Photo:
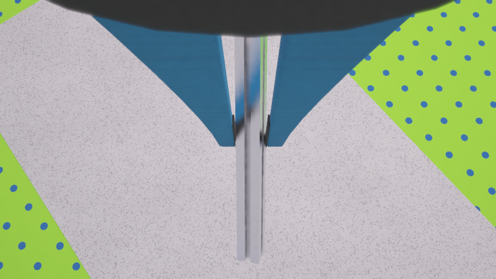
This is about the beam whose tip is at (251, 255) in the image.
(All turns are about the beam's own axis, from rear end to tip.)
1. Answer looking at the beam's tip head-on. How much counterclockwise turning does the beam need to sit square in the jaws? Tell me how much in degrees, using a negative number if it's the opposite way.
-16.9
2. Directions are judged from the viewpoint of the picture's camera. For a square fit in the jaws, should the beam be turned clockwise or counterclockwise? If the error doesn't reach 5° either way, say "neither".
Counterclockwise
